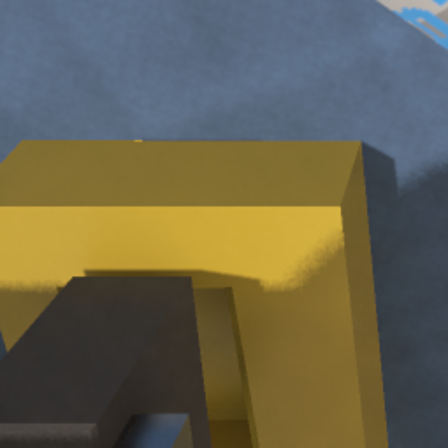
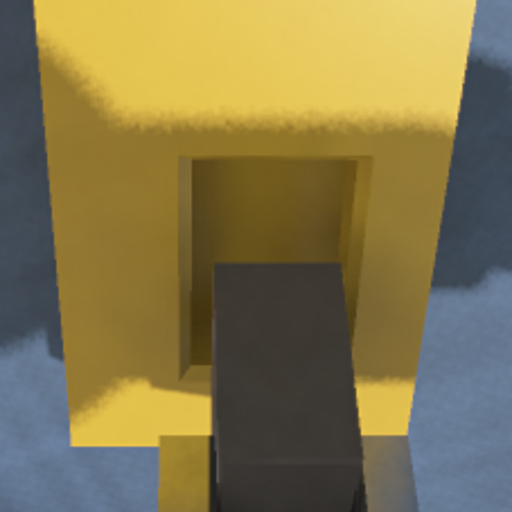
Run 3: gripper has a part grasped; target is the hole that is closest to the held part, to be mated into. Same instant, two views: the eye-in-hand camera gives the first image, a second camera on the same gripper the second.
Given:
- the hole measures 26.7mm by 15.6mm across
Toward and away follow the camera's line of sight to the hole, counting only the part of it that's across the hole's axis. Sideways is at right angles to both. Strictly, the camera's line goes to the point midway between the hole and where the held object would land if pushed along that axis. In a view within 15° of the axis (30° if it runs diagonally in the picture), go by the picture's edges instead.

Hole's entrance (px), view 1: (167, 389)
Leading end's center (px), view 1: (146, 369)
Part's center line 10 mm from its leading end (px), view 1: (105, 436)
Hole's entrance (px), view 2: (269, 277)
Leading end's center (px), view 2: (271, 337)
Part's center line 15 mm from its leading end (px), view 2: (278, 464)
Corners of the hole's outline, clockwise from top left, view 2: (191, 166), (359, 167), (337, 373), (190, 373)
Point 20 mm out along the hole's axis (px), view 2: (280, 425)
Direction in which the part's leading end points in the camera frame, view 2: [0.00, -0.72, 0.69]
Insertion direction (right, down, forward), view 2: [0.00, -0.62, 0.79]
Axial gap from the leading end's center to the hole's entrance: 2.7 mm
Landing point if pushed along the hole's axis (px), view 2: (269, 319)
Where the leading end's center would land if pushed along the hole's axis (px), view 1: (156, 351)
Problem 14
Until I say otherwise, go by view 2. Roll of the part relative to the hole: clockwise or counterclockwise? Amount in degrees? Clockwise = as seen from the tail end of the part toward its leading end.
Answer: 0.0°
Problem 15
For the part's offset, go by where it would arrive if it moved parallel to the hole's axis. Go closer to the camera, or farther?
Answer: Closer.
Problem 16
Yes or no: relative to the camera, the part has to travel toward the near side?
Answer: Yes
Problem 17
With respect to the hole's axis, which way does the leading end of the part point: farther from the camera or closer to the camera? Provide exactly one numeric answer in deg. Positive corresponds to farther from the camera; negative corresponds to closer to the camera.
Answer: -8.2
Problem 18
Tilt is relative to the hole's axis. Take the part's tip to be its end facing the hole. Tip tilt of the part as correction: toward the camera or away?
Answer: As correction, the tip should be tilted 8.2° away from the camera.
